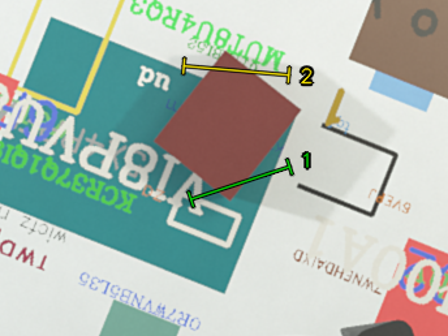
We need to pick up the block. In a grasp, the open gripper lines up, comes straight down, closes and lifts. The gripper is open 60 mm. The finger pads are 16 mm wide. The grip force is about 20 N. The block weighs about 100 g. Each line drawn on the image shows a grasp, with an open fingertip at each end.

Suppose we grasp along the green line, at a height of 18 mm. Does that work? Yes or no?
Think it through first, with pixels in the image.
Open fingertips: [190, 199] and [289, 166]
Way in: clear.
The fingers overlap it by 14 mm from their tips.
They meet a corner or a slope.
That's too steep for friction to hold.
Answer: No
